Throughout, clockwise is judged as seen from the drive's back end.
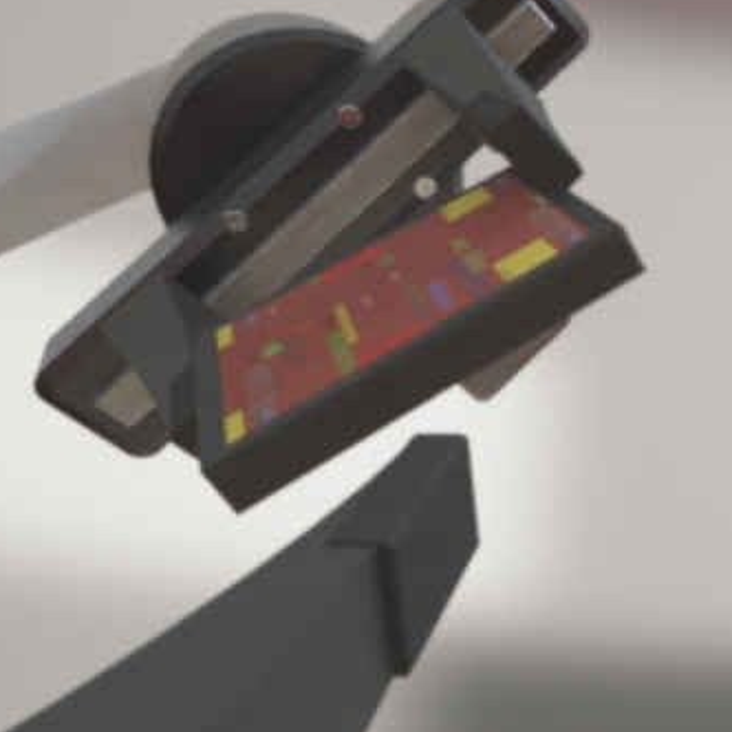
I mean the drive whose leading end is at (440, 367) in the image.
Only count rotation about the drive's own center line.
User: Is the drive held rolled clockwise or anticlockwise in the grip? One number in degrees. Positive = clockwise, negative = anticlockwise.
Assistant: -15
